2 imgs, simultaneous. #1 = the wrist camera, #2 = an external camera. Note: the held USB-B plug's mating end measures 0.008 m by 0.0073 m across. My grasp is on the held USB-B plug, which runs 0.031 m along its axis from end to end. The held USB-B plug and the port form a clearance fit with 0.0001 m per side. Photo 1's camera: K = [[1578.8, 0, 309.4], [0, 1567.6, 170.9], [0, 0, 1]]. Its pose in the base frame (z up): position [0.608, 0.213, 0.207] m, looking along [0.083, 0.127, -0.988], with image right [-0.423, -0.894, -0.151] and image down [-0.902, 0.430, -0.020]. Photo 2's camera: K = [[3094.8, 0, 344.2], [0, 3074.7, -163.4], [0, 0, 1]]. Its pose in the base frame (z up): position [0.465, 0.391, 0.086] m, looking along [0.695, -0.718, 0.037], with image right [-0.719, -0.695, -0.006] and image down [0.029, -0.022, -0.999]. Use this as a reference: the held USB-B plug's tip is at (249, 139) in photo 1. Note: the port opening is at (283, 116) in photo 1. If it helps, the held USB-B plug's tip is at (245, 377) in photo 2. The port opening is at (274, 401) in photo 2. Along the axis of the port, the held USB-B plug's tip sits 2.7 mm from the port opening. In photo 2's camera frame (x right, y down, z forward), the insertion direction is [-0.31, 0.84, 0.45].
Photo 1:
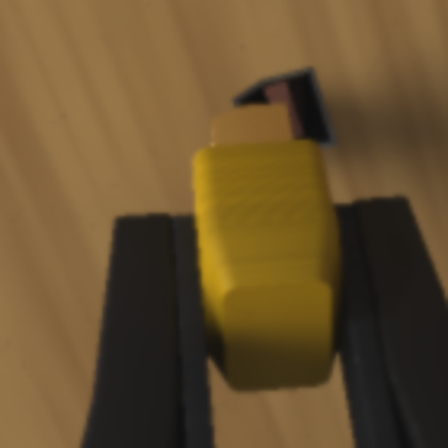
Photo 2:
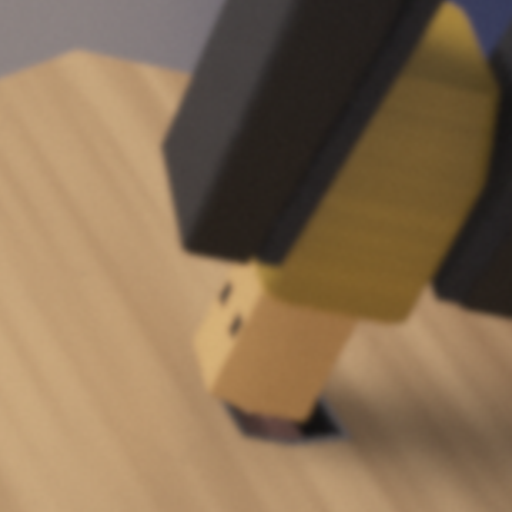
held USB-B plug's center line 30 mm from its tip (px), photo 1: (277, 329)
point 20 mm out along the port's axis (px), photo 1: (281, 232)
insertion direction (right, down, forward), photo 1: [0.00, -0.54, 0.84]
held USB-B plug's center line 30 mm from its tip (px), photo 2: (419, 50)
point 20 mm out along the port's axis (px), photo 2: (361, 186)
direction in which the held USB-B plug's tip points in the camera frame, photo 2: [-0.41, 0.82, 0.41]
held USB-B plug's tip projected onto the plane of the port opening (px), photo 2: (234, 406)
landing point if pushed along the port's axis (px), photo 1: (250, 124)

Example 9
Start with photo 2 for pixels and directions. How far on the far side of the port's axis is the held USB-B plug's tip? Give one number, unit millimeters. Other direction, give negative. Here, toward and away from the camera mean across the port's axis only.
-2.3

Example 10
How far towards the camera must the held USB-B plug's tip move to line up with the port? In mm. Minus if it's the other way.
-2.3

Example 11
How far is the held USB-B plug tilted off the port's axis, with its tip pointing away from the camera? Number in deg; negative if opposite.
-3

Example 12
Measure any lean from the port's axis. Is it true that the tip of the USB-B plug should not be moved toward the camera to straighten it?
Yes

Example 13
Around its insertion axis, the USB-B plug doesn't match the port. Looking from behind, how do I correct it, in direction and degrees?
Counter-clockwise by 15°

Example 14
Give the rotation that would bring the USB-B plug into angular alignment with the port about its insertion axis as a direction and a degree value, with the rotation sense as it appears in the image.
anticlockwise 15 deg

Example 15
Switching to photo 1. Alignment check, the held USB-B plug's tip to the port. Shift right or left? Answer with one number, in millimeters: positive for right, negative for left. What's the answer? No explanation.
3.3
